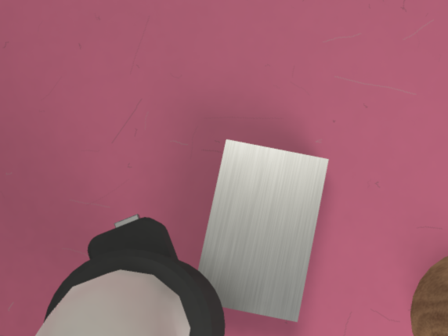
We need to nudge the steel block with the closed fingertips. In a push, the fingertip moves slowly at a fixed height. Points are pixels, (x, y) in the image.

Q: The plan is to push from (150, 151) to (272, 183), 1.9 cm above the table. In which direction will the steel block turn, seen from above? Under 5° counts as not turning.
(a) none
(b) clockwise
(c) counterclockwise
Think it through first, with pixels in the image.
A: In the image, it goes mostly right.
The center of mass is at (262, 231).
The push's line passes above the center of mass.
Pushing right, above the center of mass, turns it clockwise.
Answer: b
